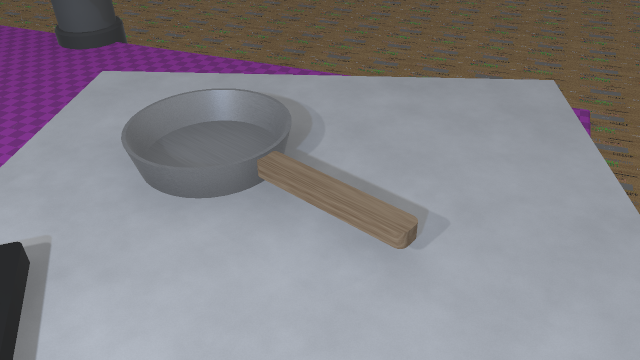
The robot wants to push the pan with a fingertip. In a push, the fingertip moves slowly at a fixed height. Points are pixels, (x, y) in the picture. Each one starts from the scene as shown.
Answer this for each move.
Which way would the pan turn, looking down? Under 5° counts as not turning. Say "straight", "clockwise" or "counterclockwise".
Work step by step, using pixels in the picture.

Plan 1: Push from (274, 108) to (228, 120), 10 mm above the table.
Center of mass: (220, 150)
Looking along the push, its line passes 51 mm right of the center of mass.
Pushing on the right turns it counterclockwise.
Answer: counterclockwise

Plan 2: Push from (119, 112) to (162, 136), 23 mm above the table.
Center of mass: (220, 150)
Looking along the push, its line passes 30 mm right of the center of mass.
Pushing on the right turns it counterclockwise.
Answer: counterclockwise
